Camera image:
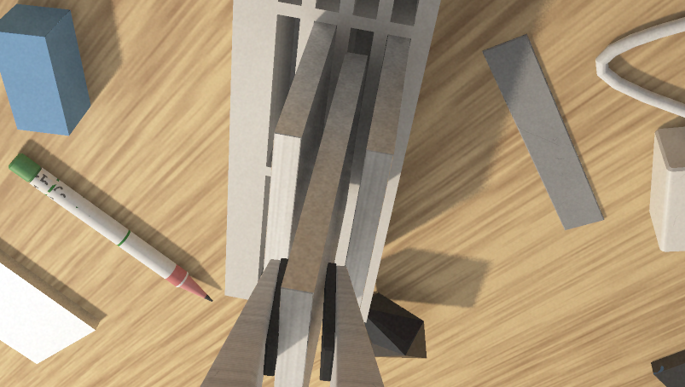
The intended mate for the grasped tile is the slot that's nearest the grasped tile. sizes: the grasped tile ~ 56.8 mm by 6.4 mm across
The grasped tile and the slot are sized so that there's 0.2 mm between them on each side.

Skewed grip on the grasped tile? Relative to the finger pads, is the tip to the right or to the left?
Right
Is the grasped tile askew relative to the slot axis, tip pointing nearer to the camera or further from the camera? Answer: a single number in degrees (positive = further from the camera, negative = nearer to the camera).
0
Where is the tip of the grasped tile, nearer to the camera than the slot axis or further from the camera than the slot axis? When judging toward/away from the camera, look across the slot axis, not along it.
Further
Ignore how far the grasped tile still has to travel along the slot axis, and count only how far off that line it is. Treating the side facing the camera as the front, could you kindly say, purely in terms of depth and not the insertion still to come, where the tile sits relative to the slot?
Behind it
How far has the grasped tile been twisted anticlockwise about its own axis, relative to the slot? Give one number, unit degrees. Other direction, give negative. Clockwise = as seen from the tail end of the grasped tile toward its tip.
1
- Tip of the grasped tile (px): [346, 132]
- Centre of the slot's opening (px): [349, 111]
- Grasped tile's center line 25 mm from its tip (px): [334, 183]
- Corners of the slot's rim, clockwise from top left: [350, 27], [374, 31], [348, 182], [328, 178]
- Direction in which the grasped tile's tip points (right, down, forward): [0.14, -0.64, 0.76]
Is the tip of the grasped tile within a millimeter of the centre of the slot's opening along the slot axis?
No
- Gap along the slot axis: 4 mm
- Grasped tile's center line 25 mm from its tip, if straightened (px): [334, 183]
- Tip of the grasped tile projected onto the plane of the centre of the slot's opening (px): [348, 125]
